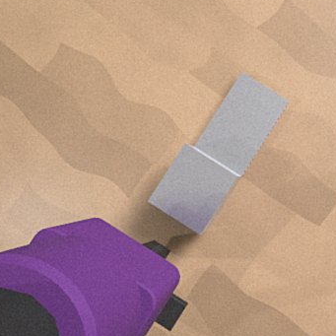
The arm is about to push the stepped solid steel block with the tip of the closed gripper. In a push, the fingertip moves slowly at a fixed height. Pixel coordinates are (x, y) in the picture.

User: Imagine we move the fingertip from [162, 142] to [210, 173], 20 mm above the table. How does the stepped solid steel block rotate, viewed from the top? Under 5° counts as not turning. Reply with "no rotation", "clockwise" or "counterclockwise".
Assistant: no rotation
